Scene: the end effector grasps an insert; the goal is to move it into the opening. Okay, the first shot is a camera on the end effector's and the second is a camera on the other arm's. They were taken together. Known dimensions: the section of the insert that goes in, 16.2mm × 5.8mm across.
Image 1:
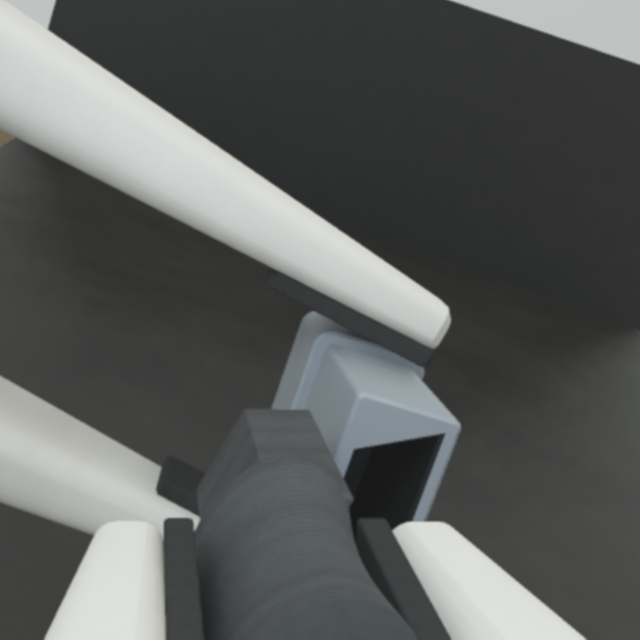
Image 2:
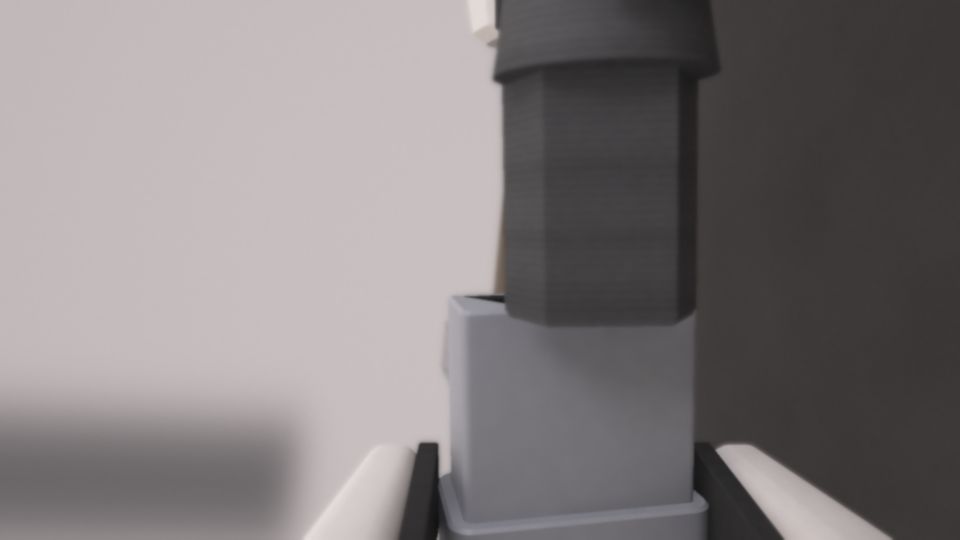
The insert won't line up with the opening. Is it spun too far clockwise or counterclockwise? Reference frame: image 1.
It's spun 12.0° too far clockwise.
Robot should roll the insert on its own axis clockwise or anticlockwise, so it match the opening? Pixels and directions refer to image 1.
anticlockwise
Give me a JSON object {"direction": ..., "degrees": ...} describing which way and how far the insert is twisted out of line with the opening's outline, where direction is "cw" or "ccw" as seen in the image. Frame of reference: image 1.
{"direction": "cw", "degrees": 12.0}
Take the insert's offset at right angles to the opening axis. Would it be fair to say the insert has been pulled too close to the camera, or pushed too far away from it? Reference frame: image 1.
pulled
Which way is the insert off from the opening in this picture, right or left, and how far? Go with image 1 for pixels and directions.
Left, 11.0 mm
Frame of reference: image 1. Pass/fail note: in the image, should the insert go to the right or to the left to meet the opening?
To the right
